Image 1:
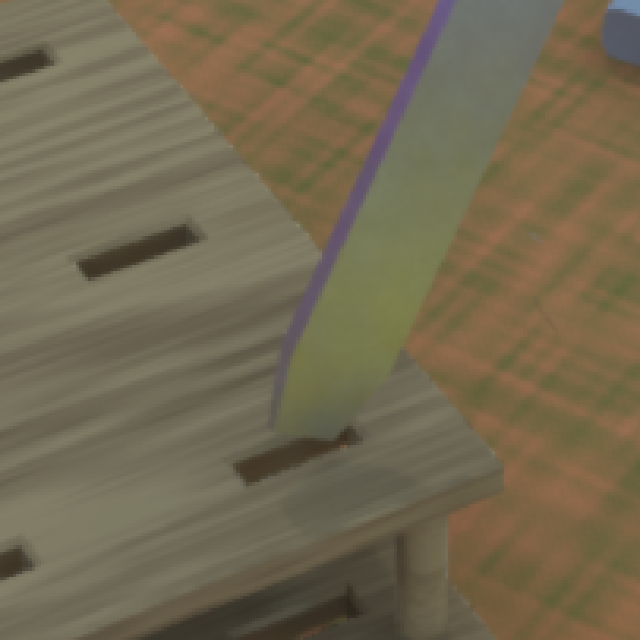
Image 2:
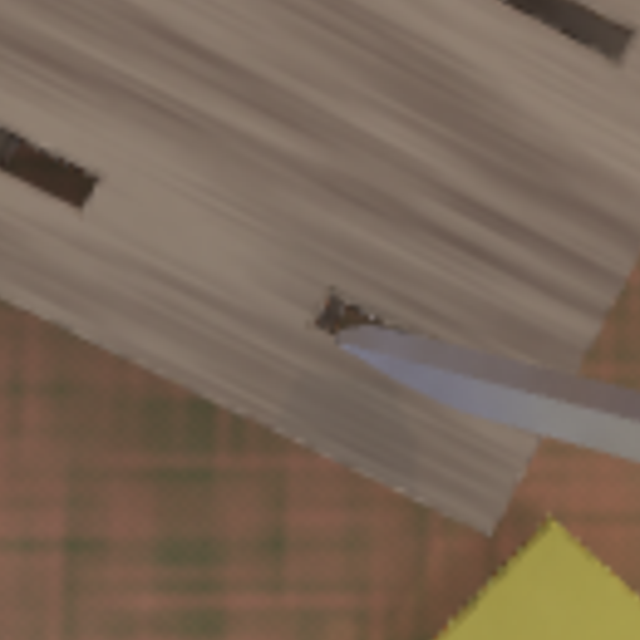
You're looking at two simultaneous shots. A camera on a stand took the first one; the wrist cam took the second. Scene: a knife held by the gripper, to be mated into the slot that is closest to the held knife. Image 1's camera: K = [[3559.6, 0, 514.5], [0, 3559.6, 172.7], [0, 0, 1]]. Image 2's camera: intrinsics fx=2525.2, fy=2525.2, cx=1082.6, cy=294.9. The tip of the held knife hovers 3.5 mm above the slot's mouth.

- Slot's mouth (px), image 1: (297, 447)
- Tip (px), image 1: (300, 434)
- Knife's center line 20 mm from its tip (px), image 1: (388, 245)
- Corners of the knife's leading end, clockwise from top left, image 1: (267, 426), (328, 435), (333, 441), (273, 432)
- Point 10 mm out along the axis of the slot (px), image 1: (296, 368)
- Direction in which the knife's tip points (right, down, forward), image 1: [-0.41, 0.87, 0.26]
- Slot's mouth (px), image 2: (386, 341)
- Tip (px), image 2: (368, 355)
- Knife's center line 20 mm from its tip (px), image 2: (486, 387)
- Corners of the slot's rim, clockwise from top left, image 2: (330, 292), (459, 357), (442, 390), (312, 325)
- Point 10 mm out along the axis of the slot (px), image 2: (382, 338)
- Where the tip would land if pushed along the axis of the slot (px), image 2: (370, 356)
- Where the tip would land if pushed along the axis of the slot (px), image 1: (301, 461)

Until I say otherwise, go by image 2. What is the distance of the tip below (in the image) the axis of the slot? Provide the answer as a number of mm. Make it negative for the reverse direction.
1

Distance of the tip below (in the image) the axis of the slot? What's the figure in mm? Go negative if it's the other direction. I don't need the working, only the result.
1

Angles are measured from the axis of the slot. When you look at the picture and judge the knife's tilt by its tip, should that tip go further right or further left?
The tip should go further right.

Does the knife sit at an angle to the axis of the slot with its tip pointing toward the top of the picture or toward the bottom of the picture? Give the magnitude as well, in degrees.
Up, 8°

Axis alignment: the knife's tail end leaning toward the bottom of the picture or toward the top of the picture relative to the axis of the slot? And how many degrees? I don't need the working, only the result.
Down, 8°
